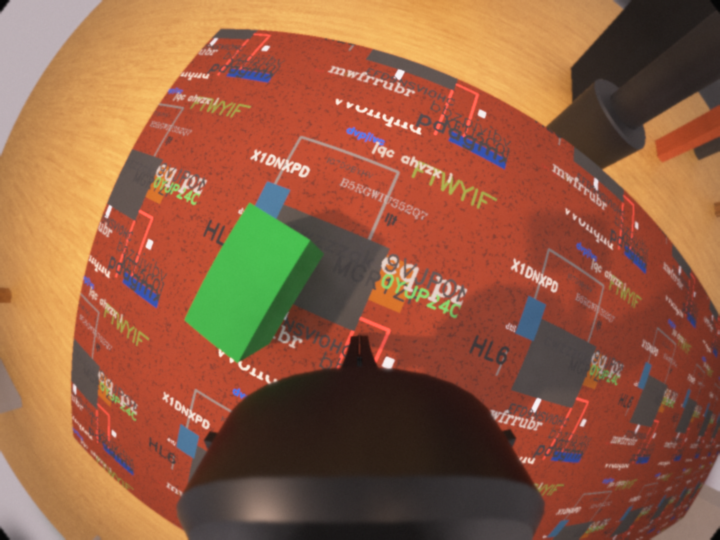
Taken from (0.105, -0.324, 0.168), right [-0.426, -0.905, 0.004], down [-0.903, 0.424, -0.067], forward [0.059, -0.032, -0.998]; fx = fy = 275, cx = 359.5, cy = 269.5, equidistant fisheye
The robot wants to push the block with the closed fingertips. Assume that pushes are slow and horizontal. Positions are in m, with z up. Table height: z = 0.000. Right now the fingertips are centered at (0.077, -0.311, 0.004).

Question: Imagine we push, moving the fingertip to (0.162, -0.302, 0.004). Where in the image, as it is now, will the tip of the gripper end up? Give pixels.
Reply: (288, 220)

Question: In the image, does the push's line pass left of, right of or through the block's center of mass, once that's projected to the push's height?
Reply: Right of it

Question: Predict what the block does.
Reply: It slides, and turns counterclockwise by about 45° (seen from above).
